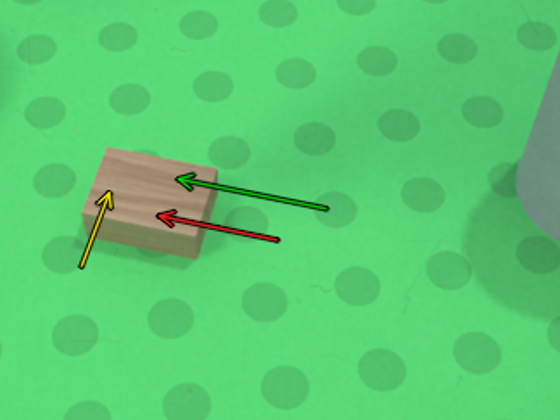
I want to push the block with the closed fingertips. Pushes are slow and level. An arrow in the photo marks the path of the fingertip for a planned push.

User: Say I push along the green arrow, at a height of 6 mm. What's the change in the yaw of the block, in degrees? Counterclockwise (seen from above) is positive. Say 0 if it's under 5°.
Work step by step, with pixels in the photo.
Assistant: The push goes from (326, 208) to (178, 179).
In the photo, it goes mostly left.
The center of mass is at (151, 202).
The push's line passes above the center of mass.
Pushing left, above the center of mass, turns it counterclockwise.
Answer: 22
